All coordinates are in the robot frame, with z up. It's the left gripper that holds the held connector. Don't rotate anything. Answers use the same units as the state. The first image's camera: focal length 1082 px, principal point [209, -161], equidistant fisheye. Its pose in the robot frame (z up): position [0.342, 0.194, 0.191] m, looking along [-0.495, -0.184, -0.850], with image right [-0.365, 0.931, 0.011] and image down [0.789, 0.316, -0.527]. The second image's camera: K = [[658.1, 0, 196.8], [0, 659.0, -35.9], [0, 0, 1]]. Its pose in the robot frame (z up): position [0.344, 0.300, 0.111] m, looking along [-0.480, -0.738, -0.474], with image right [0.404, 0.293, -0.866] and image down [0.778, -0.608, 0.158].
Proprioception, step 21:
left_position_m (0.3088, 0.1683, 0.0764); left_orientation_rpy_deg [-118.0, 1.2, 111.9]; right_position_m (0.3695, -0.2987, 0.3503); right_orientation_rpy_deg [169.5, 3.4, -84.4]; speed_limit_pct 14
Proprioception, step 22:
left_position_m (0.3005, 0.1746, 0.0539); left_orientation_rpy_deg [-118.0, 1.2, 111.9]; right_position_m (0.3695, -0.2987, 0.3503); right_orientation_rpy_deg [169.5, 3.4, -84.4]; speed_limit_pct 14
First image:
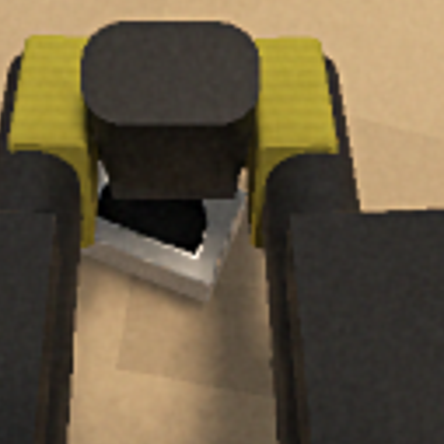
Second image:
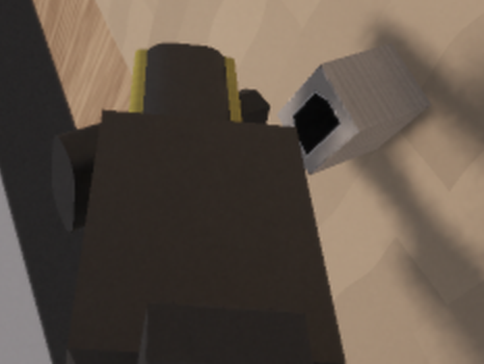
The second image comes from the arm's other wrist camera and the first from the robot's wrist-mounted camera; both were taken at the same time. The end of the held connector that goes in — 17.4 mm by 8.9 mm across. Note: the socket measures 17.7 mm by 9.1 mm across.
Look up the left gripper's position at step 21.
(0.3088, 0.1683, 0.0764)
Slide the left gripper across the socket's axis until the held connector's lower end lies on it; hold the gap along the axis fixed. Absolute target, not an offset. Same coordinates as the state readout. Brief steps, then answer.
Now at (0.3005, 0.1746, 0.0539)
Move by (0.0036, -0.0023, 0.0000)
x: 0.3005 + 0.0036 = 0.3041
y: 0.1746 - 0.0023 = 0.1723
z: 0.0539 + 0.0000 = 0.0539
=> (0.3041, 0.1723, 0.0539)
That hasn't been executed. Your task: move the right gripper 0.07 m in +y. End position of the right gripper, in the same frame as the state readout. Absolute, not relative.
(0.3695, -0.2287, 0.3503)
